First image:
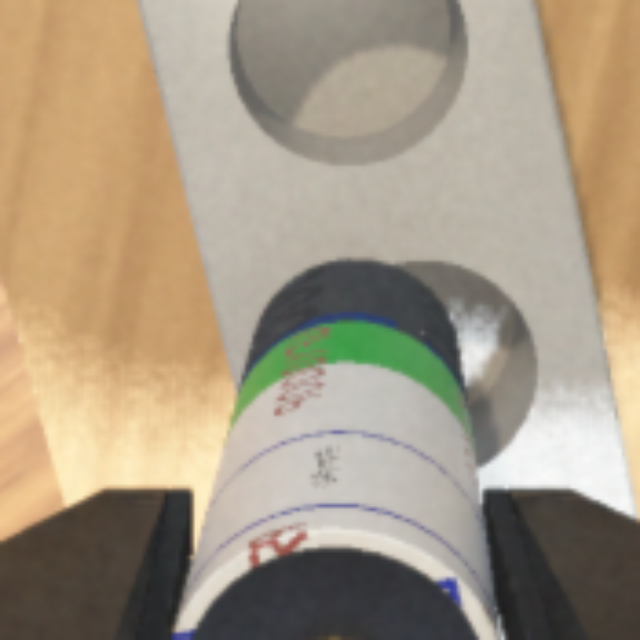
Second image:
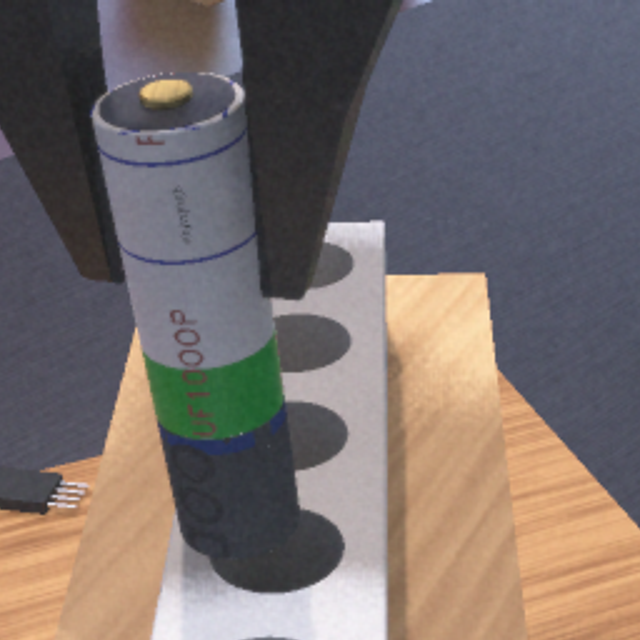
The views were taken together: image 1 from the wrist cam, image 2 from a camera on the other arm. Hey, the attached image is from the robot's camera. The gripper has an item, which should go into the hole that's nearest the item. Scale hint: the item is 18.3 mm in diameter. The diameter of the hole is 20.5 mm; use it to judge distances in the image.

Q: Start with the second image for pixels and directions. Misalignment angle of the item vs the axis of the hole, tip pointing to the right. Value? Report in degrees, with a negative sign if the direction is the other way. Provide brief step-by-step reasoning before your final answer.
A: Tip at (240, 521)
50 mm back along its center line: (187, 216)
If it were straight, that would be at (206, 213)
The difference has a component of 19.3 px to the left
At about 7.93 px/mm, that's 19.3 / 7.93 = 2.4 mm
Its back end leans asin(2.4 / 50) = 3° that way, so its tip points to the right
Final answer: 3
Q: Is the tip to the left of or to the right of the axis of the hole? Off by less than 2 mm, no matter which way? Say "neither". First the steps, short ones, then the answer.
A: Tip at (240, 521), hole at (276, 548)
Gap along the axis ≈ 2.7 mm
Pushed straight in, it lands at (242, 535)
Its miss has a component of 33.2 px to the left
Scale that way ≈ 6.62 px/mm
Offset = 33.2 / 6.62 = 5.0 mm
Final answer: Left
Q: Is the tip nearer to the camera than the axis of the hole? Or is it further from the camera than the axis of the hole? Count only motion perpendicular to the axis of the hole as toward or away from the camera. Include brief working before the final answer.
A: The second image: tip at (240, 521), hole at (276, 548)
The first image: tip at (355, 360), hole at (423, 374)
Let g be the gap along the axis, d the offset away from the second image's camera, and s the offset to the right in the second image
s ≈ -5.0 mm
In the second image it looks 4.5 mm out along the axis: 0.77 g + 0.64 d + 0.01 s = 4.5
In the first image it looks -2.5 mm out along the axis: 0.26 g - 0.96 d - 0.11 s = -2.5
Solving: g = 2.7 mm, d = 3.9 mm
Final answer: Further
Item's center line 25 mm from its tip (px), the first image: (349, 452)
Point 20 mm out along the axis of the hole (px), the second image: (266, 439)
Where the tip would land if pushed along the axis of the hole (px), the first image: (354, 353)
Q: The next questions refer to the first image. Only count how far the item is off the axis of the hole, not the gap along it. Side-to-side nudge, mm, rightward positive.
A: 6.1 mm
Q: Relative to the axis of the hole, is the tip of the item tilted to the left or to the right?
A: Right
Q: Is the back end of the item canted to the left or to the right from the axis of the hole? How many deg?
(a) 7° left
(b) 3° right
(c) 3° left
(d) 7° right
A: c
